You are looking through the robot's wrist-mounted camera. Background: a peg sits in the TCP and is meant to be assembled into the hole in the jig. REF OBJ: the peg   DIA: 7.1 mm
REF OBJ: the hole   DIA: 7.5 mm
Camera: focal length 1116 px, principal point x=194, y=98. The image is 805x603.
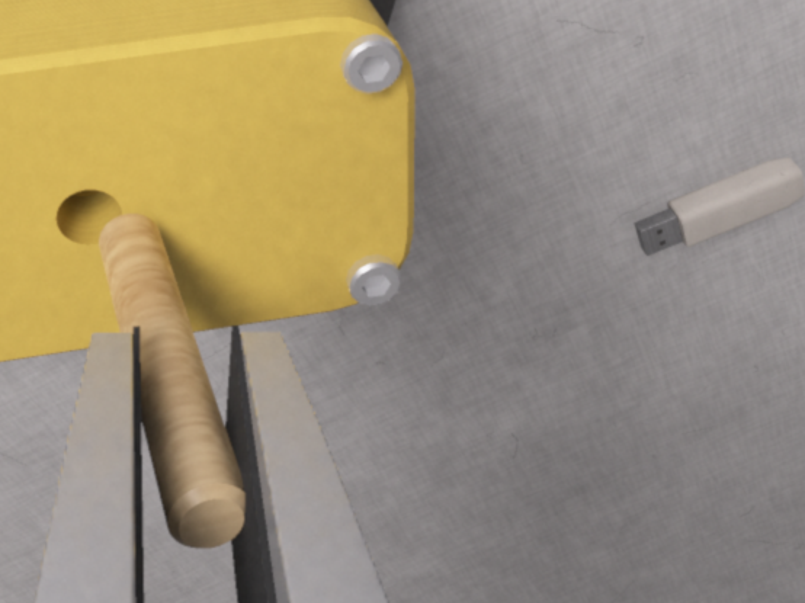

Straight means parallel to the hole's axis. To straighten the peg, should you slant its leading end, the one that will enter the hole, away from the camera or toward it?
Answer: toward
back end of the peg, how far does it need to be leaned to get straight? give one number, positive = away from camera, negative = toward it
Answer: +2°
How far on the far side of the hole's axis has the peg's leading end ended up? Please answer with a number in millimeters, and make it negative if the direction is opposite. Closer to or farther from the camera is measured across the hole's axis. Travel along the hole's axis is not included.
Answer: +2.9
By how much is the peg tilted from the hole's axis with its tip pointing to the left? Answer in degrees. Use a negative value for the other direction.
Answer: +5
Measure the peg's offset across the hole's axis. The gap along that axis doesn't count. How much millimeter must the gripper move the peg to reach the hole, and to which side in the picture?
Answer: 4.2 mm to the left
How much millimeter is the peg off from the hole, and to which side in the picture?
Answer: 4.2 mm to the right
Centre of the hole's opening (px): x=89, y=217
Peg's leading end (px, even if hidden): x=128, y=236
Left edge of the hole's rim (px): x=56, y=221
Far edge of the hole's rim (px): x=92, y=244
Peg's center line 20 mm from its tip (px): x=159, y=344
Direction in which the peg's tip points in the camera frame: [-0.21, -0.43, 0.88]
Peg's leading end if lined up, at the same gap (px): x=89, y=219
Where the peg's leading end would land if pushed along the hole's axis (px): x=128, y=234
